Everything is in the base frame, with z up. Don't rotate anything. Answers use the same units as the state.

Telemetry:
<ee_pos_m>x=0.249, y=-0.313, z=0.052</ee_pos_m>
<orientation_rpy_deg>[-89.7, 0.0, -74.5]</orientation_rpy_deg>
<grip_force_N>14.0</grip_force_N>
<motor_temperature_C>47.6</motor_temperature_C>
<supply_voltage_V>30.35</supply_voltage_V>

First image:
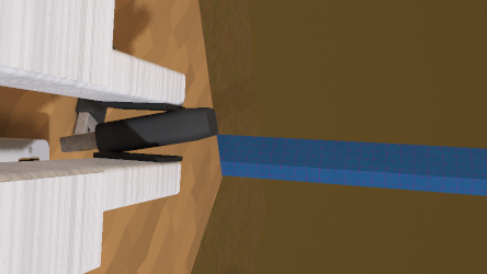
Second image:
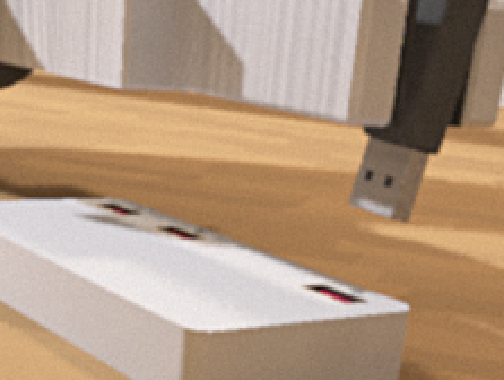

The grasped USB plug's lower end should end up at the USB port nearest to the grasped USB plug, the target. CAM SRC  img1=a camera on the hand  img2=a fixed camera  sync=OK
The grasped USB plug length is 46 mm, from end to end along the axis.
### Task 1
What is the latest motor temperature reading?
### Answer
47.6 C
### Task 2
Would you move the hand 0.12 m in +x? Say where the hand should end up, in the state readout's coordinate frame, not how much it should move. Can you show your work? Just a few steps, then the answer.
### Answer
Now at x=0.249, y=-0.313, z=0.052
Move by x=0.120, y=0.000, z=0.000
x: 0.249 + 0.120 = 0.369
y: -0.313 + 0.000 = -0.313
z: 0.052 + 0.000 = 0.052
Answer: x=0.369, y=-0.313, z=0.052
